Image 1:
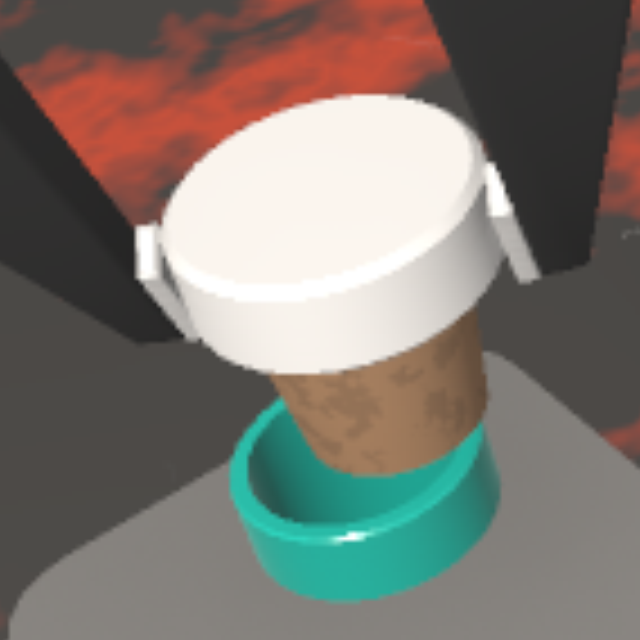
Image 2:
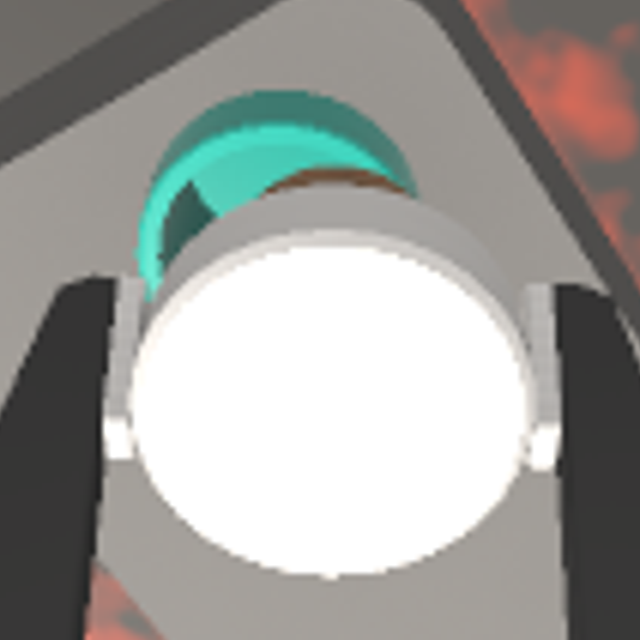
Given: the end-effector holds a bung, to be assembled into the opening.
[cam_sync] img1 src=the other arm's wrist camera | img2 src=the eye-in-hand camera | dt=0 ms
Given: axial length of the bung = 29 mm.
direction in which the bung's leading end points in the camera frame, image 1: [0.17, 0.72, 0.68]
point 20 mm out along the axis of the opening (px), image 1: x=299, y=297
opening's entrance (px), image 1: x=354, y=446
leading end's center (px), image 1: x=397, y=410
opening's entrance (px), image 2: x=279, y=256
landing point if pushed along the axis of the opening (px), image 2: x=336, y=247
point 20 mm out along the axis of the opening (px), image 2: x=270, y=357
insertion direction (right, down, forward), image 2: [0.05, -0.24, 0.97]
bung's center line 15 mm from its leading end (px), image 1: x=358, y=298
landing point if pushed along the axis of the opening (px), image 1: x=404, y=431
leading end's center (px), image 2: x=335, y=261
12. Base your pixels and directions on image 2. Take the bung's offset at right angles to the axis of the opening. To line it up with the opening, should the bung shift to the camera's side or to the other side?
the other side
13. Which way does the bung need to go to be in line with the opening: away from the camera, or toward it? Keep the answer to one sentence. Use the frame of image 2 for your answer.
It needs to go away from the camera.
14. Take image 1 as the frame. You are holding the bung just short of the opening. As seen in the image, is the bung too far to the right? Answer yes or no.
Yes
